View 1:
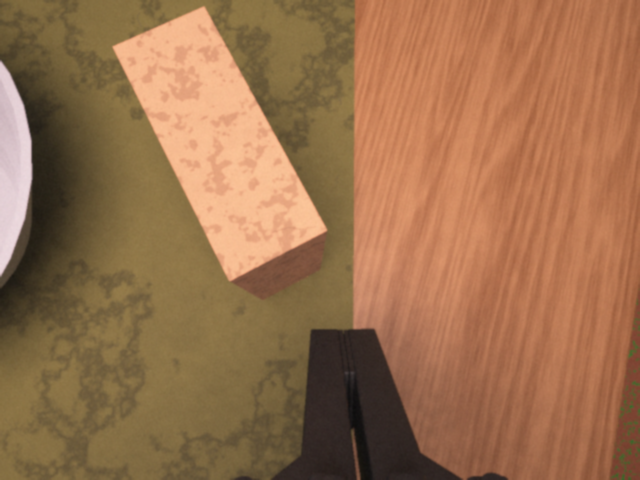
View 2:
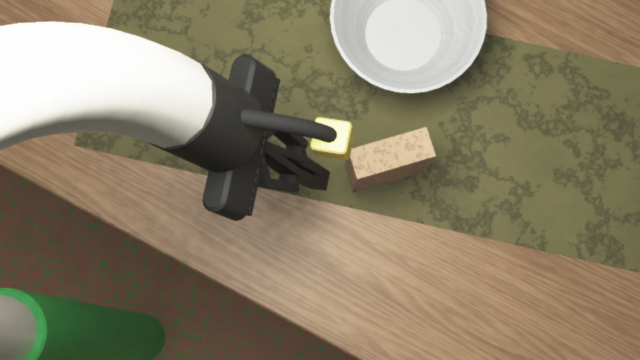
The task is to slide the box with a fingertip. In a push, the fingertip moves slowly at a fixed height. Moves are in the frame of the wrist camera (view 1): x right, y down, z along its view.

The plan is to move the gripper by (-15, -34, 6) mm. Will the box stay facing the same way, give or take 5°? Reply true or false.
true

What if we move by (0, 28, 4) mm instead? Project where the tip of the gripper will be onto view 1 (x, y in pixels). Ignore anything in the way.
(341, 439)
